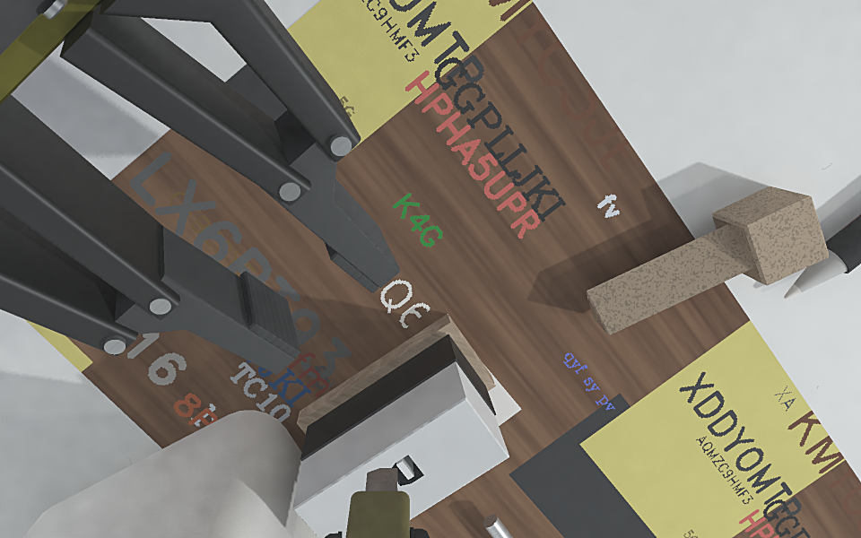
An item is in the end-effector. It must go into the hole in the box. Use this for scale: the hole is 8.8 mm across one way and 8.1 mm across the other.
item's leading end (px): (382, 481)
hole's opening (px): (405, 472)
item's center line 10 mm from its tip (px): (380, 509)
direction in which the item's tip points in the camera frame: [-0.03, -0.33, 0.94]
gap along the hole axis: 38 mm
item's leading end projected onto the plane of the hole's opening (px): (381, 407)
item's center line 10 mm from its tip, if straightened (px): (383, 507)

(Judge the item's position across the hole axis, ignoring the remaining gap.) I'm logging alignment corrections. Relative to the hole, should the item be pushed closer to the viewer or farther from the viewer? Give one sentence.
It should be pushed farther from the viewer.

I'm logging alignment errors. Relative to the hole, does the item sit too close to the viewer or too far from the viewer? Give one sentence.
It sits too close to the viewer.

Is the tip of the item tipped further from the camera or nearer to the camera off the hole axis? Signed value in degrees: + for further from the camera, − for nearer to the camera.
-3.8

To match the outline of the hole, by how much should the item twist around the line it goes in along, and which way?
Anticlockwise, 34.4°.

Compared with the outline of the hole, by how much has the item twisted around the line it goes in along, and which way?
Clockwise, 34.4°.

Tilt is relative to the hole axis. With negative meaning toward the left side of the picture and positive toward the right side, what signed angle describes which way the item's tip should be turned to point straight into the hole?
-2.8°

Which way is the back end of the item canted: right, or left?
It's canted left.
